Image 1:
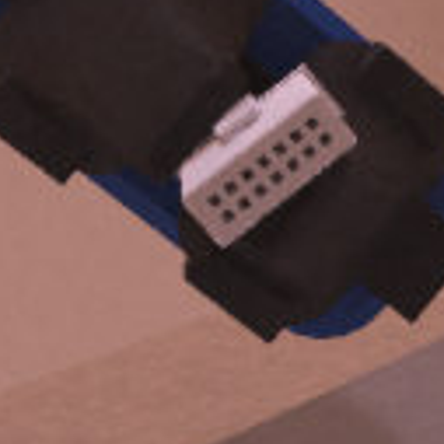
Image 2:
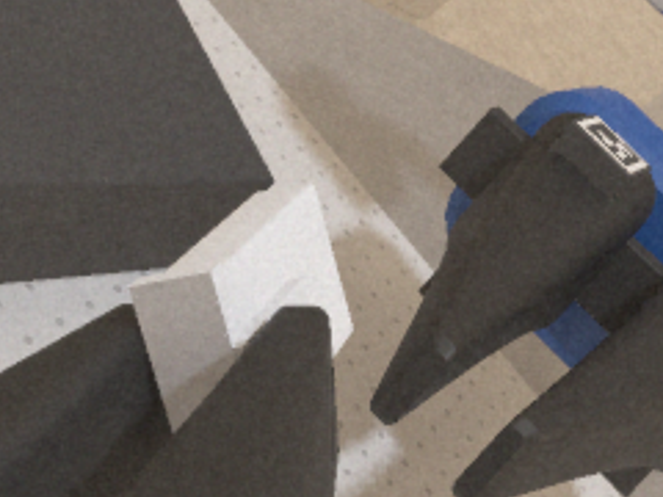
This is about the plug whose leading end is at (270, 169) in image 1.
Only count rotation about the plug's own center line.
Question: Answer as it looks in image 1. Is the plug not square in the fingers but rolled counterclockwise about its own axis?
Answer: No

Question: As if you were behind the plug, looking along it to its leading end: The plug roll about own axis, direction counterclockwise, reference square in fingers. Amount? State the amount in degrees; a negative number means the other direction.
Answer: +11

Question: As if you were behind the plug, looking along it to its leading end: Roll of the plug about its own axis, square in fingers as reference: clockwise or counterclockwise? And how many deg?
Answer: 11 degrees counterclockwise

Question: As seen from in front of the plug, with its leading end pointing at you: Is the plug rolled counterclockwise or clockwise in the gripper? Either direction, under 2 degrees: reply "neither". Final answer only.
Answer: Clockwise
